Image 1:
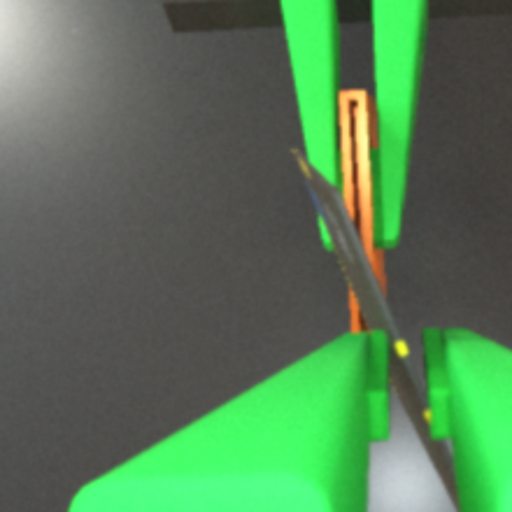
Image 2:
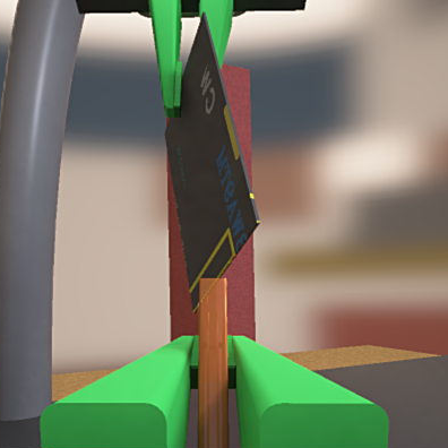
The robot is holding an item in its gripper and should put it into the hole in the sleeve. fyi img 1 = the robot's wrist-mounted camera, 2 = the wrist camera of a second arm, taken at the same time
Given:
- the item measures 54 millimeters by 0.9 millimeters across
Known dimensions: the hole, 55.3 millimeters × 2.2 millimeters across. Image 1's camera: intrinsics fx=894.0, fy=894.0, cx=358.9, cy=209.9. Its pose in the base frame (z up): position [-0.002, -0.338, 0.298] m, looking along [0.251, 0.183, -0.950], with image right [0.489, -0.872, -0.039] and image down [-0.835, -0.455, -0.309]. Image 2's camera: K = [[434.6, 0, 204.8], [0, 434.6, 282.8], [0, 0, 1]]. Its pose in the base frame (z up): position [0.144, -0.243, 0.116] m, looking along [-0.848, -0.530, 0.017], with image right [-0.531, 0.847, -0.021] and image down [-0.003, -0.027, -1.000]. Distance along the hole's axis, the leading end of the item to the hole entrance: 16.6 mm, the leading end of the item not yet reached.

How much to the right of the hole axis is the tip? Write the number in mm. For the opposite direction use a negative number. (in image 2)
+2.4
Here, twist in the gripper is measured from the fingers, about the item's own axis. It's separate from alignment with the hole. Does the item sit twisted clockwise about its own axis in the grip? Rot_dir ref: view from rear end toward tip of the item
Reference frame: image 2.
no
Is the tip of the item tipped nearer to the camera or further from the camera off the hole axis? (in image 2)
nearer
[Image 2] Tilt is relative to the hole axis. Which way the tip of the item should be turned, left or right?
It should be turned to the left.
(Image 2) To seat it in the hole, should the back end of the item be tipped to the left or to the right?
right
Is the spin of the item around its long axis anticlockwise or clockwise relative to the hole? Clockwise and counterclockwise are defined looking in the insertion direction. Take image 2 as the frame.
anticlockwise
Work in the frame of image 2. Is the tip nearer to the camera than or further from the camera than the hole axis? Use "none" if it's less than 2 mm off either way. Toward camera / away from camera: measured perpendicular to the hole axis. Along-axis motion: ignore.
further
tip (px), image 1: [345, 270]
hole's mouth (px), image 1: [358, 223]
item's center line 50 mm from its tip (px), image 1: [381, 332]
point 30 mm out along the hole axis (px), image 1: [352, 234]
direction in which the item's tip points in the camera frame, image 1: [-0.13, -0.12, 0.98]
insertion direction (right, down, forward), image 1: [0.04, -0.06, 1.00]
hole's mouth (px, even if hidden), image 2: [212, 321]
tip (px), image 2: [221, 276]
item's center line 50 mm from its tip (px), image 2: [196, 150]
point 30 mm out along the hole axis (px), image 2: [212, 222]
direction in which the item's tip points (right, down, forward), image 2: [0.16, 0.88, -0.44]
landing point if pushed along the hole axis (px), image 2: [221, 330]
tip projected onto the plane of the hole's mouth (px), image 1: [349, 260]
